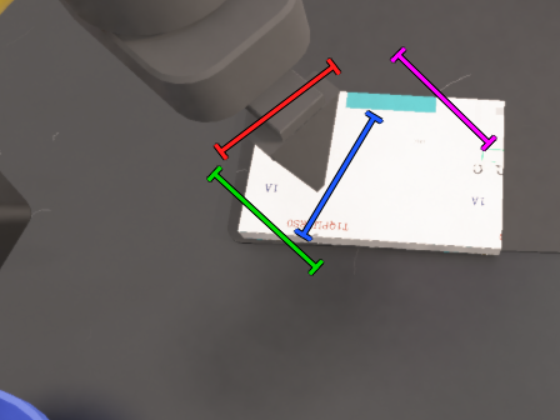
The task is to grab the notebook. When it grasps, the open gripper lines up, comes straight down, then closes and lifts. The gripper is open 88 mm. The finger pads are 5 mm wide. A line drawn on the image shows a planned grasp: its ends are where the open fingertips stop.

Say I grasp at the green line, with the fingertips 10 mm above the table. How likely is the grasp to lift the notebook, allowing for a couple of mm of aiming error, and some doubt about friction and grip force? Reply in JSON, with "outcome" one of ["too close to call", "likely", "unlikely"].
{"outcome": "unlikely"}
